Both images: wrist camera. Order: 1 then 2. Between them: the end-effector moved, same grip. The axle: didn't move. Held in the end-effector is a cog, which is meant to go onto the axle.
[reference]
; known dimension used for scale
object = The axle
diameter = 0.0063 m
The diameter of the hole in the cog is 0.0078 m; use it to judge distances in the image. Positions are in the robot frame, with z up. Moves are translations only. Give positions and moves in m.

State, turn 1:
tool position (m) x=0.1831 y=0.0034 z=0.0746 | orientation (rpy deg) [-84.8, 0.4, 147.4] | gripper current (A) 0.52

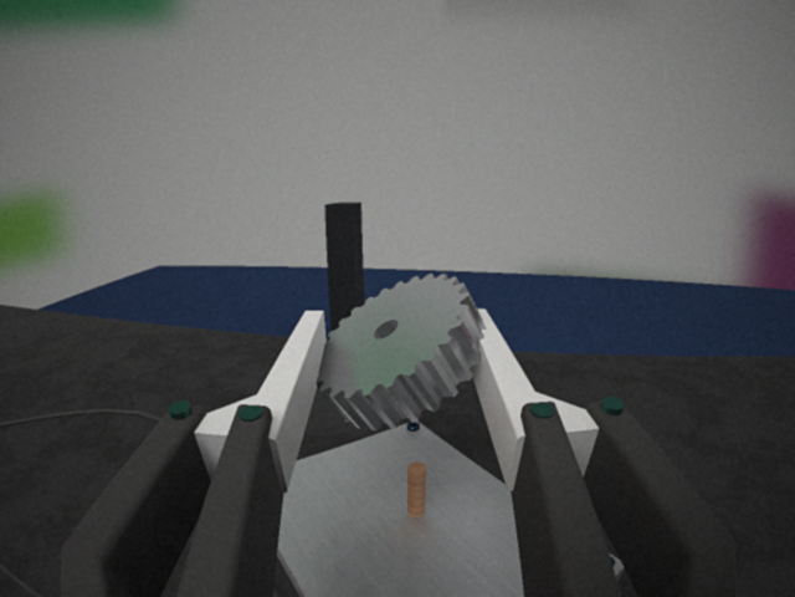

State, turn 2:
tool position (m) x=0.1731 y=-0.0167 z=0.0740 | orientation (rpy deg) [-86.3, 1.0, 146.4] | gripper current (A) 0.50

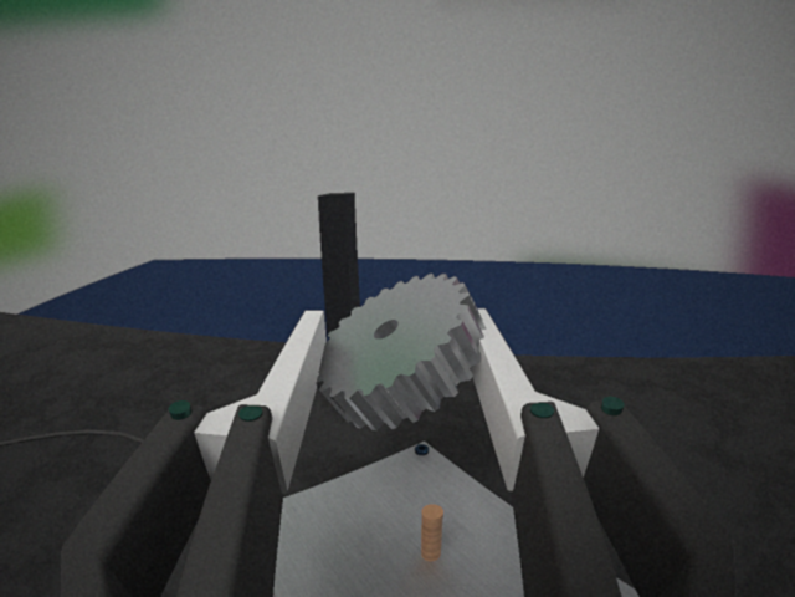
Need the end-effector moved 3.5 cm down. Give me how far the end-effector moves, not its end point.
x=0.0000 y=0.0000 z=-0.0350
